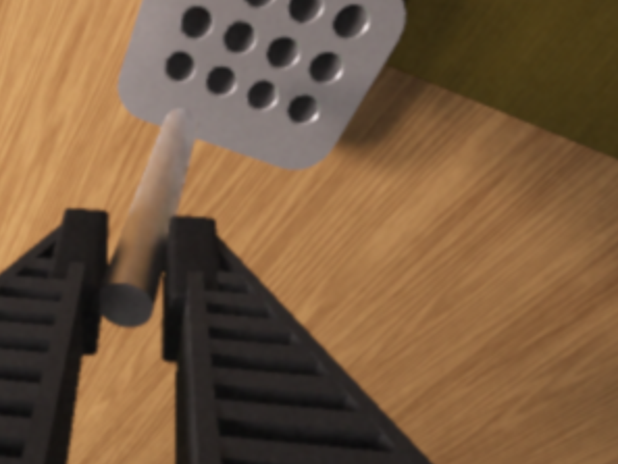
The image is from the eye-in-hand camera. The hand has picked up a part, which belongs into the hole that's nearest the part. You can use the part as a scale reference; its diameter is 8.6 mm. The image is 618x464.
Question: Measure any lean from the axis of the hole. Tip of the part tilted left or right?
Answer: Right

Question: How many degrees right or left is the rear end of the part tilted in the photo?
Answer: 4° left.

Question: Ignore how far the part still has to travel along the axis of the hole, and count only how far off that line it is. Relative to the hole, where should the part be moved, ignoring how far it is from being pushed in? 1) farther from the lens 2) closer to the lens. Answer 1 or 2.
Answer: 2

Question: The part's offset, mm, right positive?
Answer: 3 mm
